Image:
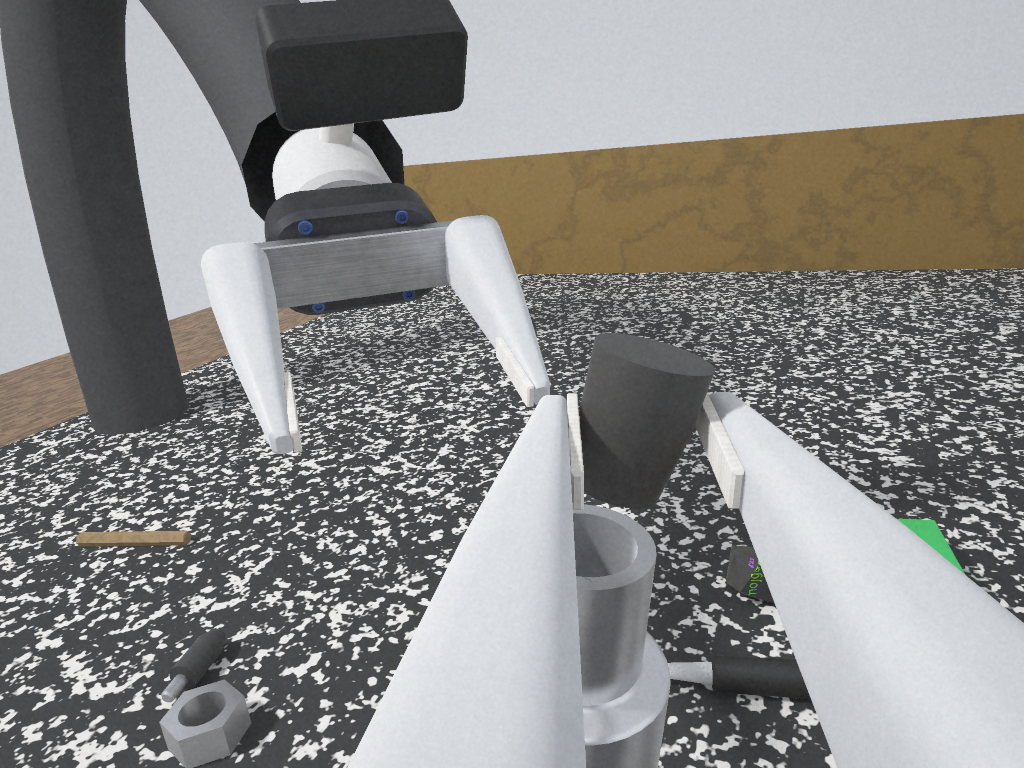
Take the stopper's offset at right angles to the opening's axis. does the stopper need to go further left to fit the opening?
yes

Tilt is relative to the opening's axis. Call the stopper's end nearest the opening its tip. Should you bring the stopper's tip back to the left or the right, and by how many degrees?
The right, 10°

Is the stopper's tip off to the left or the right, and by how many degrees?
The left, 10°

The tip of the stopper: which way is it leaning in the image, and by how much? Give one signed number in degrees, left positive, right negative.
10°

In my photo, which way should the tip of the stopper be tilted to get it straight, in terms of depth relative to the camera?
Away from the camera

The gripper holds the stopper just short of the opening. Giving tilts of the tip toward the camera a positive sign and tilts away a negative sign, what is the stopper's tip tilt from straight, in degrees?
+6°

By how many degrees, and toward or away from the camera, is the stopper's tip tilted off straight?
6 degrees, toward the camera.
